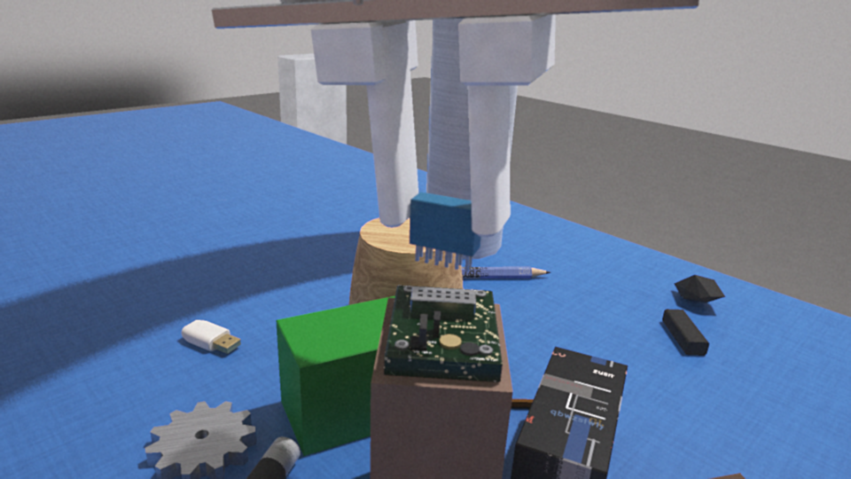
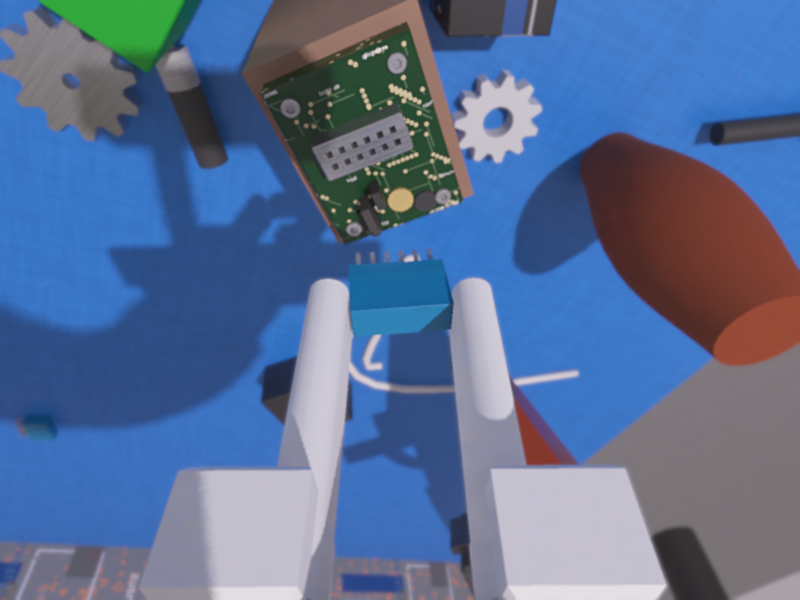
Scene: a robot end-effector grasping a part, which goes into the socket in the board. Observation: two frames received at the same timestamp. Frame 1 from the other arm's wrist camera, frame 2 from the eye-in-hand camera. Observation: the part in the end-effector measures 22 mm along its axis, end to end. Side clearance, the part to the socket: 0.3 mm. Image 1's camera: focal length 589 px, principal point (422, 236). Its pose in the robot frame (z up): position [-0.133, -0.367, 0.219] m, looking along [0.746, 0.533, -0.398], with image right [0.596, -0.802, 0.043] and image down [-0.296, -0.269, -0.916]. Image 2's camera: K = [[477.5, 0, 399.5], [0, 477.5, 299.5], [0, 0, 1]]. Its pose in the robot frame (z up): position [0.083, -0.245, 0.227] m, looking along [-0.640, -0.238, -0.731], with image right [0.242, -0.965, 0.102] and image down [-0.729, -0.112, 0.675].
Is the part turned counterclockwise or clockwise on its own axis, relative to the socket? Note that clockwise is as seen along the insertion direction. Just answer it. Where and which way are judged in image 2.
clockwise
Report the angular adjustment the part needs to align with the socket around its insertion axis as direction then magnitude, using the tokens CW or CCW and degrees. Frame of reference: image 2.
CCW 19.5
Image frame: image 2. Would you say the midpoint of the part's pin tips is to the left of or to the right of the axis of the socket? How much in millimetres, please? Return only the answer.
right, 4 mm
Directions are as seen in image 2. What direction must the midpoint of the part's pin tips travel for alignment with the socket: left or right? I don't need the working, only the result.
left
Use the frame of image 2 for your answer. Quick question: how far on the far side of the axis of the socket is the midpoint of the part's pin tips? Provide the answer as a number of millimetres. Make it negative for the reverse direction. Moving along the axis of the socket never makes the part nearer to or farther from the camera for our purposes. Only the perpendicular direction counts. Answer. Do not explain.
19
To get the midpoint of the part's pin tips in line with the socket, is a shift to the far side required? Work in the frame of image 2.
no
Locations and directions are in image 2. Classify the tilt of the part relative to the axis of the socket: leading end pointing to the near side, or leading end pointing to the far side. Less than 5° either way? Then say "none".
none
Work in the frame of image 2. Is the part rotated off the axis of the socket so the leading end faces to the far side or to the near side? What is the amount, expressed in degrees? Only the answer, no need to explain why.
near side, 0.1°
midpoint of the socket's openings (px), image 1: (443, 294)
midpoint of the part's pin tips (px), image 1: (443, 263)
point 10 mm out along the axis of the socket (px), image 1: (445, 270)
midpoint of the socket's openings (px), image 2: (363, 149)
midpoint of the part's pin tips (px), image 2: (393, 258)
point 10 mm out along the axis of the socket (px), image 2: (365, 167)
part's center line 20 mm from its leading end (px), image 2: (401, 314)
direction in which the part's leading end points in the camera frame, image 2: [-0.10, -0.68, 0.73]
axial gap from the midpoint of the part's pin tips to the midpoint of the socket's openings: 22 mm
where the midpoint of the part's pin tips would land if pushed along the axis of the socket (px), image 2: (386, 210)
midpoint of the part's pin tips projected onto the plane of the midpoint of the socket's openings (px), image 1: (439, 321)
